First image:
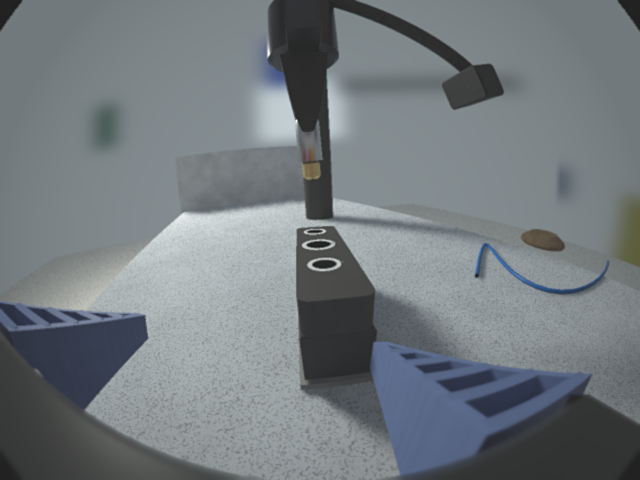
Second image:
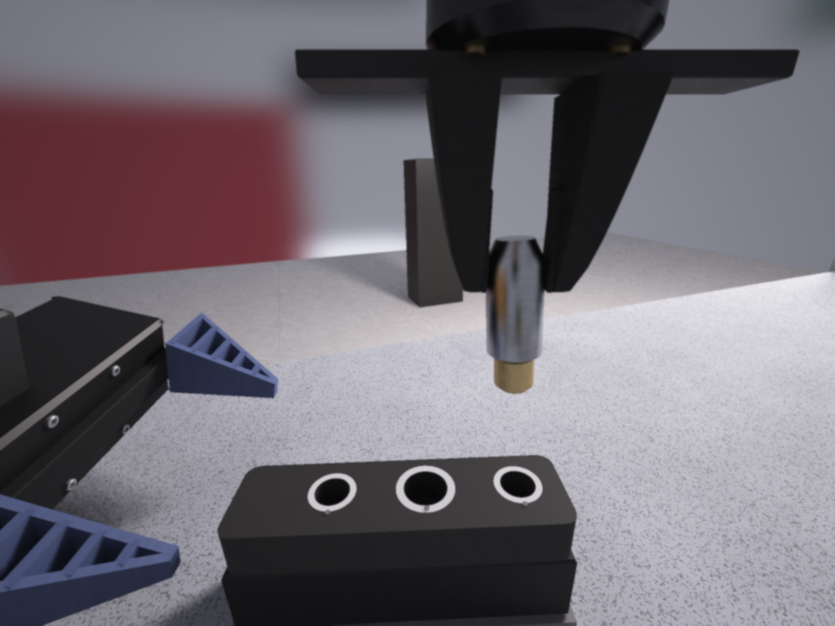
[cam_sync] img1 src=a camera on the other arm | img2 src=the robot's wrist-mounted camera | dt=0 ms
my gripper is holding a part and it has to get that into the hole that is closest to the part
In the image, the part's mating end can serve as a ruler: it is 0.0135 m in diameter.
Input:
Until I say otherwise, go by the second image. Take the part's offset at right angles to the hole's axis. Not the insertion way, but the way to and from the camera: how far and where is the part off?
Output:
1.5 mm too close to the camera

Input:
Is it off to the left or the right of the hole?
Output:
left

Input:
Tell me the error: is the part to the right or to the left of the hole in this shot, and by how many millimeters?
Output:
To the left, 4.4 millimeters

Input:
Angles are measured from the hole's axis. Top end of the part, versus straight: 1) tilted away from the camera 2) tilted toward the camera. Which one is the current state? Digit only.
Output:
1

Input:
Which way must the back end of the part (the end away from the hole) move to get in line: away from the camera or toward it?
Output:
Toward it

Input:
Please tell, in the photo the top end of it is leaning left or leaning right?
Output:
left

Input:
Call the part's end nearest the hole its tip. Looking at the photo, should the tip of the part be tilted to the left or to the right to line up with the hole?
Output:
To the left.

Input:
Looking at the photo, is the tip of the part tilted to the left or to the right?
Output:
To the right.
